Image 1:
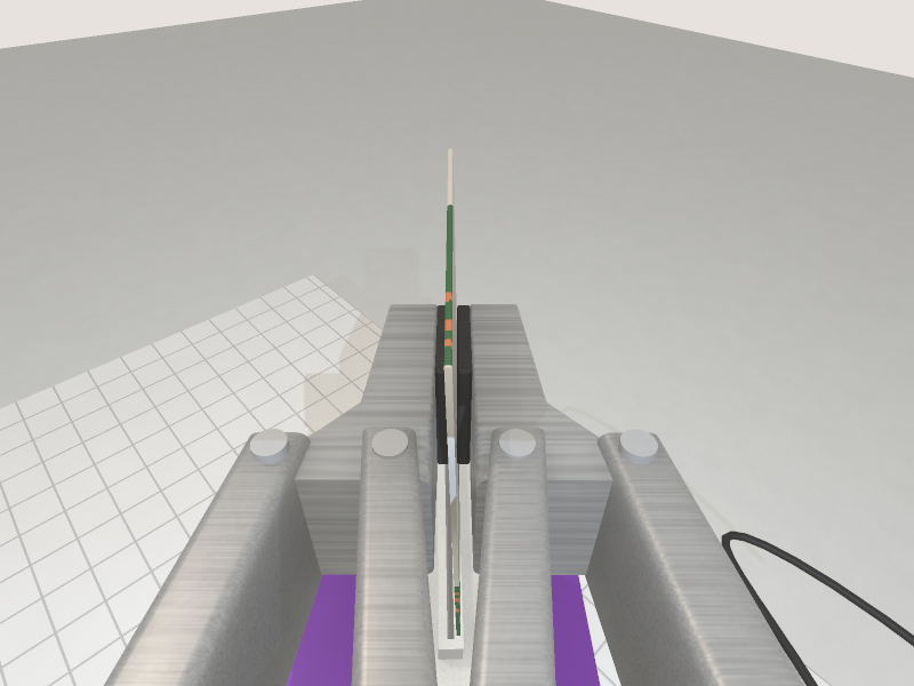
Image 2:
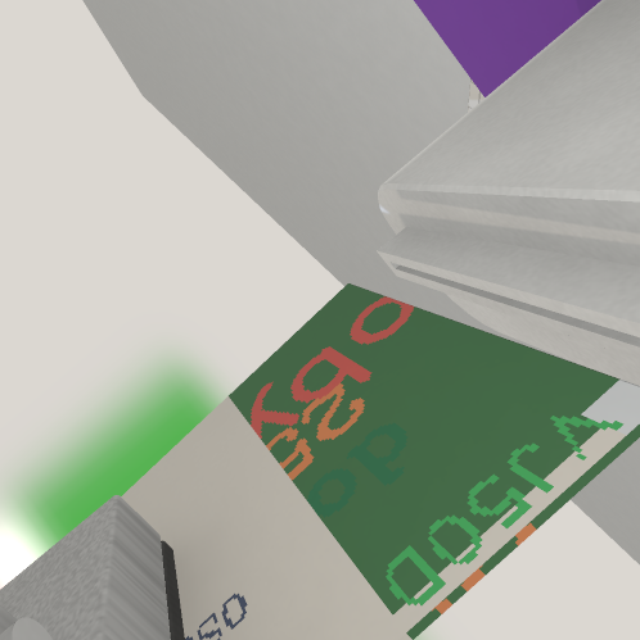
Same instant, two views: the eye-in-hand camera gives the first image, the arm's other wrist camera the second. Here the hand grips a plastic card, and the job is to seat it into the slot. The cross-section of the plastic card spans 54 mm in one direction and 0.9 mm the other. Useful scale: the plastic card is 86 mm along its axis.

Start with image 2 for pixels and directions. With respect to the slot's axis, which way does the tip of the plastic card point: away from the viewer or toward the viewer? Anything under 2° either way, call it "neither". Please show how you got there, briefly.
If it were straight, the plastic card would be seen about 76° from end-on
It's seen about 75° from end-on
Its rear end leans 76 - 75 = 1° toward the viewer, so its tip points away from the viewer
Final answer: neither
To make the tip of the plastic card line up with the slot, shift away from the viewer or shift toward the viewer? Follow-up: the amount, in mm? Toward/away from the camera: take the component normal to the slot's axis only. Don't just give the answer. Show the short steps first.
Image 2: tip at [453, 321], slot at [497, 298]
Image 1: tip at [457, 521], slot at [448, 528]
Let g be the gap along the axis, d the offset away from image 2's camera, and s the offset downward in image 2
s ≈ -1.1 mm
In image 2 it looks 5.2 mm out along the axis: 0.95 g + 0.3 d = 5.2
In image 1 it looks 1.8 mm out along the axis: 0.5 g + 0.72 d - 0.48 s = 1.8
Solving: g = 6.3 mm, d = -2.6 mm
Final answer: Away, 2.6 mm
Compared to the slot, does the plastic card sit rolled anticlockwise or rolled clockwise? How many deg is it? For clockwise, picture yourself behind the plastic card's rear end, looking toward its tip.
Clockwise, 1°
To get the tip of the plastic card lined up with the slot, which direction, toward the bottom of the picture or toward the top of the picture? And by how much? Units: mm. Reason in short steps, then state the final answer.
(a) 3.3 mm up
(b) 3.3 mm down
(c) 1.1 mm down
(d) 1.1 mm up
Tip at [453, 321], slot at [497, 298]
Gap along the axis ≈ 6.2 mm
Pushed straight in, it lands at [495, 287]
Its miss has a component of 10.0 px toward the top of the picture
Scale that way ≈ 9.17 px/mm
Offset = 10.0 / 9.17 = 1.1 mm
Final answer: c
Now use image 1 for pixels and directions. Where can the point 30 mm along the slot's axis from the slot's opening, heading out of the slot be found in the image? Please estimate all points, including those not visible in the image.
[451, 459]
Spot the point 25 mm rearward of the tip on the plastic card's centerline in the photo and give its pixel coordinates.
[456, 466]
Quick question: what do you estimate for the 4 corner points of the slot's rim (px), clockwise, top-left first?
[444, 447], [449, 447], [454, 635], [447, 635]
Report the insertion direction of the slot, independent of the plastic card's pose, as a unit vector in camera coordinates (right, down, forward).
[-0.03, 0.75, 0.66]
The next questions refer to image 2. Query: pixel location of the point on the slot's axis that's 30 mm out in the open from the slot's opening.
[303, 453]
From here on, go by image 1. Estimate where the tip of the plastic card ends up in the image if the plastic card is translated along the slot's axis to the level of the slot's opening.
[457, 533]
